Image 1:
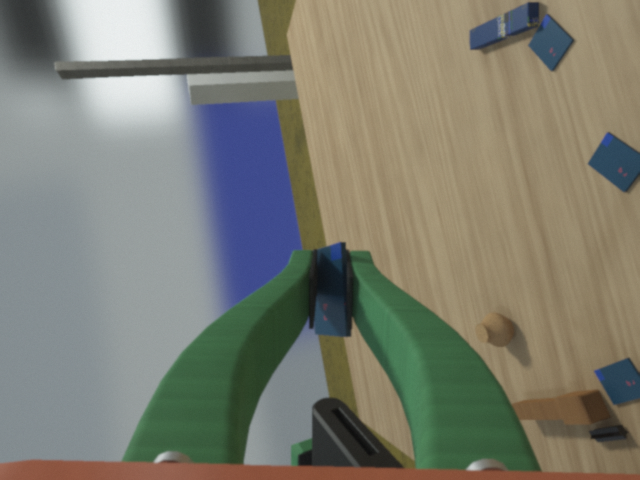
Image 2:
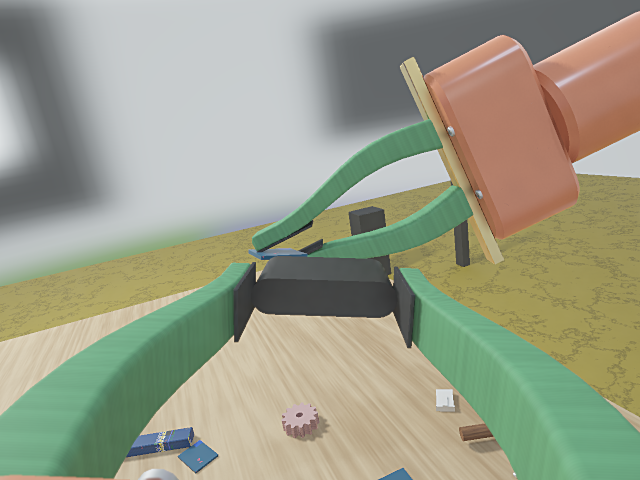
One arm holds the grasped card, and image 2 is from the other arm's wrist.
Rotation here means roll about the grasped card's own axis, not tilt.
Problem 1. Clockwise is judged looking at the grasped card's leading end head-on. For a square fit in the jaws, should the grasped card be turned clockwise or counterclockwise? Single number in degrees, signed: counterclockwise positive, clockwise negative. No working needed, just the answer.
28
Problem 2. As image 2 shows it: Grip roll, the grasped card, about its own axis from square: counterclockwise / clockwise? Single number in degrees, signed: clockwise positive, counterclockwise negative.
28
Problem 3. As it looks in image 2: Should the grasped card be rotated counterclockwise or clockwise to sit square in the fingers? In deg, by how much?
Counterclockwise, 28 degrees
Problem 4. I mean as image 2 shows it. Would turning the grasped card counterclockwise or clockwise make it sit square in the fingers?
Counterclockwise
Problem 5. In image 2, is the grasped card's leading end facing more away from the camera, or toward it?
Toward
